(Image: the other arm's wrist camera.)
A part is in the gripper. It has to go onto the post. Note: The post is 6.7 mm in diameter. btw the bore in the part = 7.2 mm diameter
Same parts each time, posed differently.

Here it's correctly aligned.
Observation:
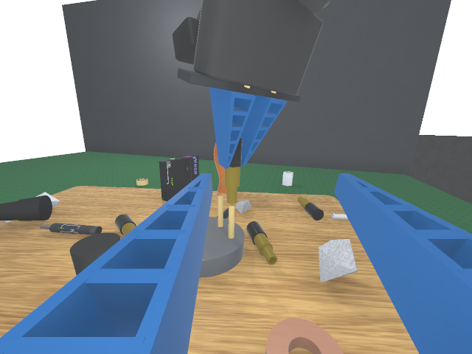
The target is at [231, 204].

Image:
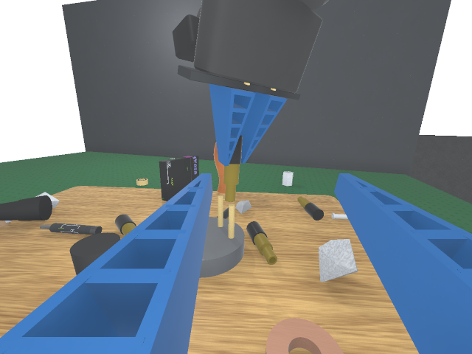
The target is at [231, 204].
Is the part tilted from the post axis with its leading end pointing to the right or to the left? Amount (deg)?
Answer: 2° left

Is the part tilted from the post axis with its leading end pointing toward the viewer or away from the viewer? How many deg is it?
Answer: 4° toward
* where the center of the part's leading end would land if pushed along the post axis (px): [230, 205]
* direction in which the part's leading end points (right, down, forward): [-0.06, 0.98, 0.18]
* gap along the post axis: 0.0059 m

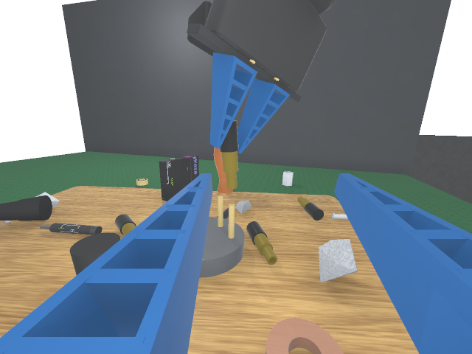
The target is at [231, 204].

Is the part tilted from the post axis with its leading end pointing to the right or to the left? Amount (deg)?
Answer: 5° right

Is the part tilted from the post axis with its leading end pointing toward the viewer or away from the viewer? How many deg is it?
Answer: 5° away
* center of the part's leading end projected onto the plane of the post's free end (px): [231, 204]
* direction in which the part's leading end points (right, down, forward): [0.06, 0.94, 0.33]
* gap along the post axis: 0.0194 m

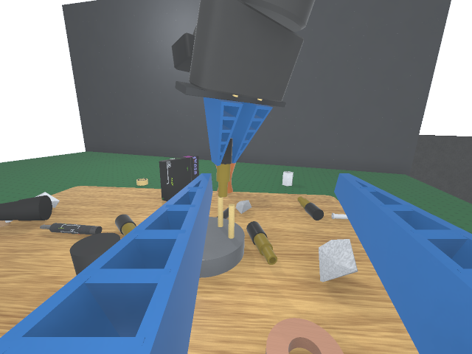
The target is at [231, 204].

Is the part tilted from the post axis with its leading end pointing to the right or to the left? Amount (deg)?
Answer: 1° left

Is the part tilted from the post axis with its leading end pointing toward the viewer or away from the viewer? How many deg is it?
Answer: 1° toward
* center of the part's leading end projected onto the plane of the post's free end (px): [222, 196]
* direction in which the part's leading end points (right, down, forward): [-0.05, 0.97, 0.23]
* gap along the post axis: 0.0006 m

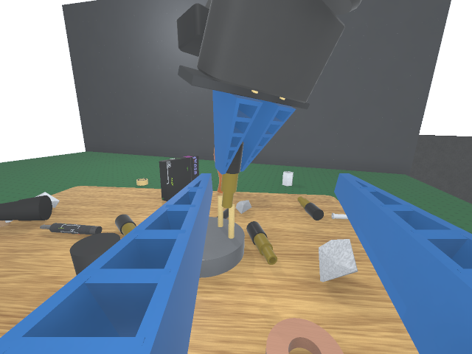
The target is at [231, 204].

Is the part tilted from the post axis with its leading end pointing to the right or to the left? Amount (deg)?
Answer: 5° left

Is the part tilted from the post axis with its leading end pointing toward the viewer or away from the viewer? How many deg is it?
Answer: 9° away
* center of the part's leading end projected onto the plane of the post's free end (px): [227, 207]
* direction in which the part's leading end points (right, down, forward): [-0.11, 0.91, 0.39]
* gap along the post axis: 0.0017 m

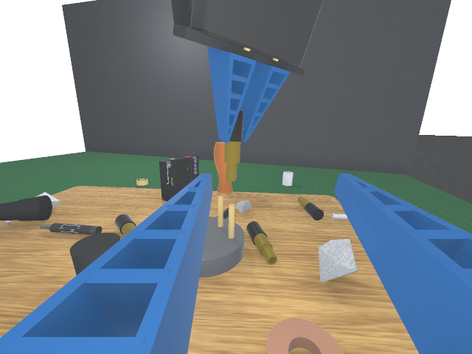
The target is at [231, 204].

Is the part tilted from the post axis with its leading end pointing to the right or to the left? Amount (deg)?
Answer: 1° left

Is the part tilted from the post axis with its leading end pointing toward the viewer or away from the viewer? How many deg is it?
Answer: 1° toward
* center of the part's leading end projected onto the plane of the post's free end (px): [230, 205]
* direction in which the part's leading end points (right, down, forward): [-0.05, 0.97, 0.23]
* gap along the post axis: 0.0287 m

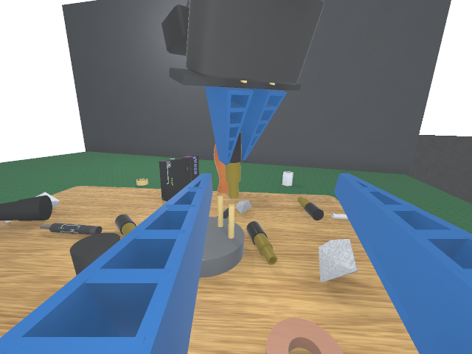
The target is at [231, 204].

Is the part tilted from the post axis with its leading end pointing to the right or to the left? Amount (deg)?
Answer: 3° right

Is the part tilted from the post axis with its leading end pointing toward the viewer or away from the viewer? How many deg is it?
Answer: 5° away
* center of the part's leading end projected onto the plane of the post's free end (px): [233, 204]
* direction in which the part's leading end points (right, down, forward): [0.02, 0.94, 0.34]
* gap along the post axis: 0.0090 m

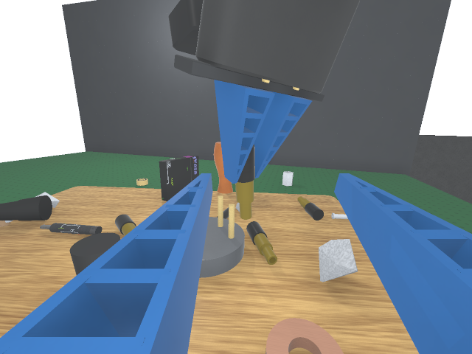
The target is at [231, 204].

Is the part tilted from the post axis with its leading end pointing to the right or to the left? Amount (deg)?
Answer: 4° right

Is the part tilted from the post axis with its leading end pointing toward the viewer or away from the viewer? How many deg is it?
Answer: 11° away
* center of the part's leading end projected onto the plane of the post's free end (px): [245, 217]
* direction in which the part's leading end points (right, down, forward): [0.05, 0.90, 0.43]
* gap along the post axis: 0.0012 m
